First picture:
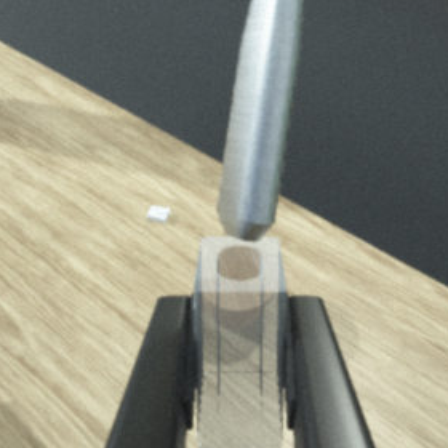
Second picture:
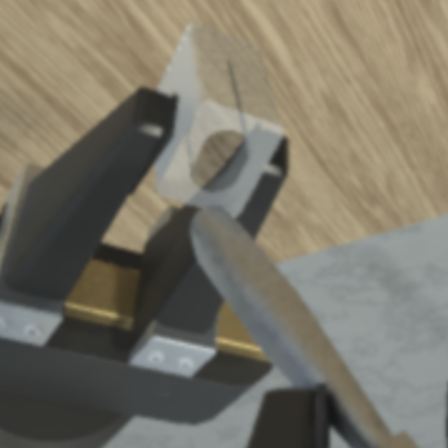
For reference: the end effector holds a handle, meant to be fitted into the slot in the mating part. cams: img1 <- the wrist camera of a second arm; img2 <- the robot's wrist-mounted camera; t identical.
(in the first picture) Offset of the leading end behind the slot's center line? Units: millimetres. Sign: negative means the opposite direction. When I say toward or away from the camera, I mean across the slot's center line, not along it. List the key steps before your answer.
The first picture: leading end at (241, 236), slot at (240, 262)
The second picture: leading end at (207, 228), slot at (220, 161)
Let g be the gap along the axis, d the offset away from the first picture's camera, and s the offset to the right in the first picture
s ≈ 0.4 mm
In the first picture it looks 4.8 mm out along the axis: 0.88 g + 0.48 d = 4.8
In the second picture it looks 12.5 mm out along the axis: 0.54 g - 0.71 d + 0.46 s = 12.5
Solving: g = 10.5 mm, d = -9.3 mm
So: -9.3
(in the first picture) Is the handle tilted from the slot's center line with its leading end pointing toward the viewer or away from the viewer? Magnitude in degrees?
toward, 15°
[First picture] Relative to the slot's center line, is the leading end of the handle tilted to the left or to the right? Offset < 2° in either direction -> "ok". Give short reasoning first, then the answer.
Leading end at (241, 236)
30 mm back along its center line: (265, 82)
If it were straight, that would be at (242, 83)
The difference has a component of 23.9 px to the right
At about 5.39 px/mm, that's 23.9 / 5.39 = 4.4 mm
Its tail end leans asin(4.4 / 30) = 8° that way, so its leading end points to the left
So: left
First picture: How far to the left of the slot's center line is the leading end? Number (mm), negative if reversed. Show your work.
Leading end at (241, 236), slot at (240, 262)
Gap along the axis ≈ 10.6 mm
Pushed straight in, it lands at (241, 285)
Its miss has a component of 1.9 px to the right
Scale that way ≈ 4.87 px/mm
Offset = 1.9 / 4.87 = 0.4 mm
So: -0.4
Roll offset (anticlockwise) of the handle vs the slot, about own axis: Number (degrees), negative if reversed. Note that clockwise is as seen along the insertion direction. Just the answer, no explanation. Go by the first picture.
34
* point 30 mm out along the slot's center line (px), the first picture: (240, 126)
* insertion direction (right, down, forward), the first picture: [0.00, 0.96, 0.27]
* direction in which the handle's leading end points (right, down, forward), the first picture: [-0.15, 0.99, 0.01]
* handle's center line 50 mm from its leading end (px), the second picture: (314, 365)
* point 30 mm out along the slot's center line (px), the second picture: (237, 252)
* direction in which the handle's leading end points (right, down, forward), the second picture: [-0.48, -0.32, 0.82]
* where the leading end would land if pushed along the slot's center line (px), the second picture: (203, 198)
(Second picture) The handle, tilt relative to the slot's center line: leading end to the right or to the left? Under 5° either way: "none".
left
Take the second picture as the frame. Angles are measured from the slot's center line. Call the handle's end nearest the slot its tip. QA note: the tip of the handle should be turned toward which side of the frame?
Right
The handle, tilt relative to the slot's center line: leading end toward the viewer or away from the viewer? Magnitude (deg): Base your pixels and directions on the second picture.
away, 8°
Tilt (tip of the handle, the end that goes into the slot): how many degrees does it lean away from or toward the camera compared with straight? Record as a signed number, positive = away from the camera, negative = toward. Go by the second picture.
8°
